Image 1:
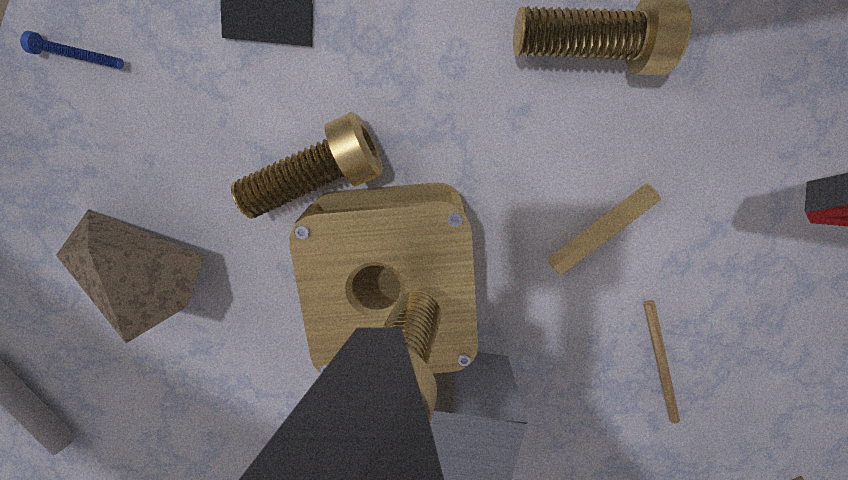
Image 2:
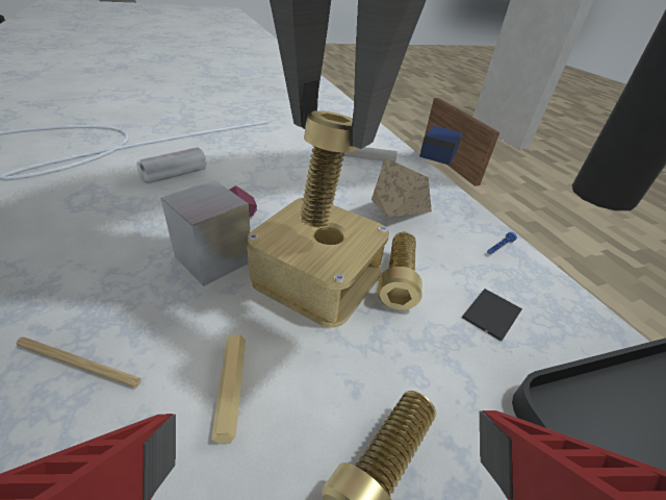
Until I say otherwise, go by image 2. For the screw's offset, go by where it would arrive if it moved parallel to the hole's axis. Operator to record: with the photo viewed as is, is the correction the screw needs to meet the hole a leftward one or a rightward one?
Rightward

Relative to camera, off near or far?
Near

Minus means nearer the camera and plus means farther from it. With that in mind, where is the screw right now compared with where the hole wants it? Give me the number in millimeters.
-12.5 mm

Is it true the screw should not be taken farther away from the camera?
No

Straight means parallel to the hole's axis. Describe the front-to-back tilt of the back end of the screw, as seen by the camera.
Leaning away from the camera

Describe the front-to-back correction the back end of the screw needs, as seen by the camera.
Leaning toward the camera

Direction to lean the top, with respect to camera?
Toward the camera.

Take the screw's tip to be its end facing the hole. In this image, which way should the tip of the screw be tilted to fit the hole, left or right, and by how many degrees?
Right, 7 degrees

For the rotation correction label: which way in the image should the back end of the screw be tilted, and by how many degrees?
Left, 7°

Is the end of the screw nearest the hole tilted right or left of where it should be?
left
